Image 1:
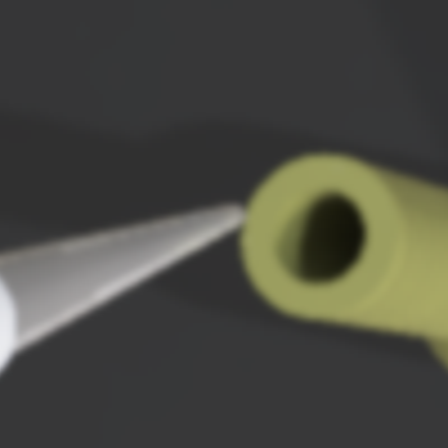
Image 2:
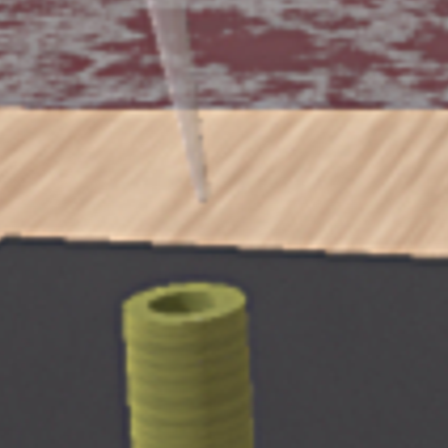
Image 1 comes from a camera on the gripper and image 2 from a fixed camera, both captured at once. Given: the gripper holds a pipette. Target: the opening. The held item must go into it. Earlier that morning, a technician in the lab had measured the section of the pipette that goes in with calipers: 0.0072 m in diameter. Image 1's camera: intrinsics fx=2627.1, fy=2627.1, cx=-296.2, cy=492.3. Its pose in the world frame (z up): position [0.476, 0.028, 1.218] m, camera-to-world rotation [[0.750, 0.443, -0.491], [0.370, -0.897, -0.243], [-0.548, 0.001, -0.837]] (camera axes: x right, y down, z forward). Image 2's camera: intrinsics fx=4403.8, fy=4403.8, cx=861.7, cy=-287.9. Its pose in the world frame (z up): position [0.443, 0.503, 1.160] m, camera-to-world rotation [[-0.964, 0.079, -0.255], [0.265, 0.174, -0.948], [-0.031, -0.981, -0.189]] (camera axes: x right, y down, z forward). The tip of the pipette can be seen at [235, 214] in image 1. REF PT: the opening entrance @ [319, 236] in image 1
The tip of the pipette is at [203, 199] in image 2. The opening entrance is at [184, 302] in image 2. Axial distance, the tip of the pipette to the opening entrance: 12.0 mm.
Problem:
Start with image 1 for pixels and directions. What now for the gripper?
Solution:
Swing the pipette's tail end 12° toward the top of the picture and 4° to the far side, pivoting on its tip. Move the pipette 3.0 mm to the near side. Then guide it straight in.
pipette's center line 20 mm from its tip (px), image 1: [140, 250]
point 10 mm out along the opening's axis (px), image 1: [276, 226]
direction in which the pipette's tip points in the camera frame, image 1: [0.53, -0.23, 0.82]
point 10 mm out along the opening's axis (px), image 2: [179, 219]
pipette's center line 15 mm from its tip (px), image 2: [179, 71]
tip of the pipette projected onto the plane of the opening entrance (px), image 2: [210, 299]
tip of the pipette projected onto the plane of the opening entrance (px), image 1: [288, 226]
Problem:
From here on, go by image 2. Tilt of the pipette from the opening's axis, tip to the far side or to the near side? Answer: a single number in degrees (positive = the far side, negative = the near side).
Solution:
-11
